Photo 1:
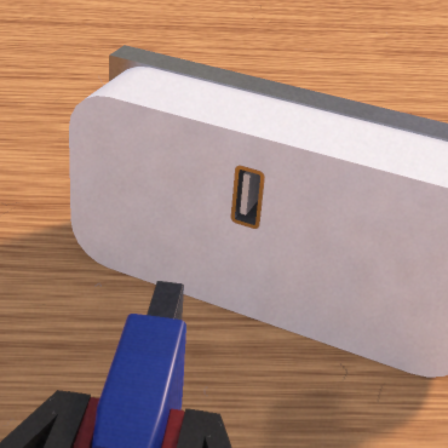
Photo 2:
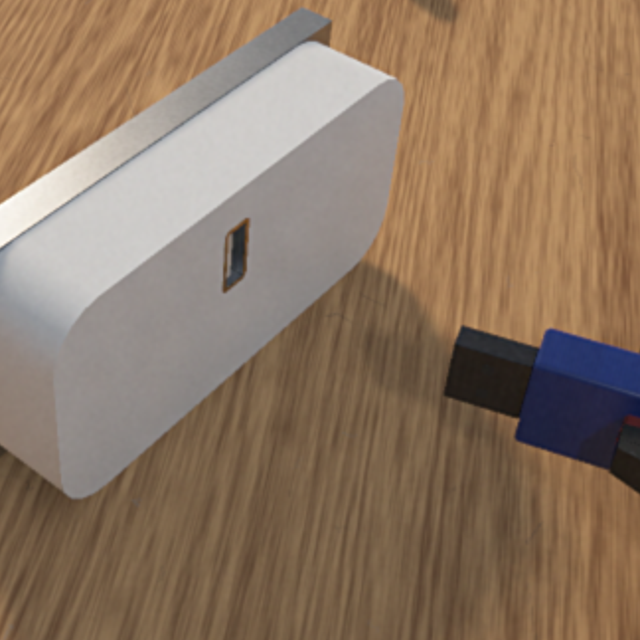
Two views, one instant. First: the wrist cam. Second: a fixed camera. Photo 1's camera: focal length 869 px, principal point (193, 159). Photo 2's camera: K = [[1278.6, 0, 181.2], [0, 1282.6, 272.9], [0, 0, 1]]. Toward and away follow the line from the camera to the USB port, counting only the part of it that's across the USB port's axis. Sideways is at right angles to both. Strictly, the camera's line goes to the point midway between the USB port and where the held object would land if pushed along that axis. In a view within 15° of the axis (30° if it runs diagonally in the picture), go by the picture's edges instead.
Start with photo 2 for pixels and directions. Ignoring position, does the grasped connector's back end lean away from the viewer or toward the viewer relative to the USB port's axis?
away
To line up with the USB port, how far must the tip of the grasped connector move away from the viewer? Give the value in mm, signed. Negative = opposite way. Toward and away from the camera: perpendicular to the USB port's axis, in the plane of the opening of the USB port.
-1
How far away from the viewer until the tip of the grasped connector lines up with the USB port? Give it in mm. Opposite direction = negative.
-1
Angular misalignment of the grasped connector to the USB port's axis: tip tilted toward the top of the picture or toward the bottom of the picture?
down
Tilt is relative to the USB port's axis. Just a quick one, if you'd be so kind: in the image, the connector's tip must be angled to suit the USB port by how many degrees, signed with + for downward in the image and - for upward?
-13°
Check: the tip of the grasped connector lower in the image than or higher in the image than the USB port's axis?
higher
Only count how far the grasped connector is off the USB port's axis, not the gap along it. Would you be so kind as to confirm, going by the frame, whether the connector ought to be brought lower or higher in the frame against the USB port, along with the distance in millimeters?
Lower, 3 mm
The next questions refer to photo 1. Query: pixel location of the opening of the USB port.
(247, 197)
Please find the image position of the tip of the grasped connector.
(169, 310)
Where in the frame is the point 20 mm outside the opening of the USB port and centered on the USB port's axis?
(206, 247)
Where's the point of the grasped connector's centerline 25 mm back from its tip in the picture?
(138, 421)
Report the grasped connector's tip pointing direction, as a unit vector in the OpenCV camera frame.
[0.15, -0.48, 0.87]
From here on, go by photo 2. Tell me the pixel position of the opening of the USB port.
(235, 255)
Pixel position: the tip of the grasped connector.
(451, 360)
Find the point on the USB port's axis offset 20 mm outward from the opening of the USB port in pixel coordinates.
(332, 311)
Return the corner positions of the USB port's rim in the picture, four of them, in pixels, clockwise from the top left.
(228, 235), (246, 221), (242, 275), (225, 289)
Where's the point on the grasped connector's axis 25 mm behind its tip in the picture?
(616, 410)
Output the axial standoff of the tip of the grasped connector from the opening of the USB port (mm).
41 mm
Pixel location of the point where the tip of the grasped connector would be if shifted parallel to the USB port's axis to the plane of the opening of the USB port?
(246, 243)
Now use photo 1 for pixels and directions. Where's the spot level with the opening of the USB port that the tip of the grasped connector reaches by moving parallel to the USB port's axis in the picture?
(260, 197)
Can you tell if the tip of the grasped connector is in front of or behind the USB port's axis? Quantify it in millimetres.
in front, 2 mm
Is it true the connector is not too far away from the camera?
Yes
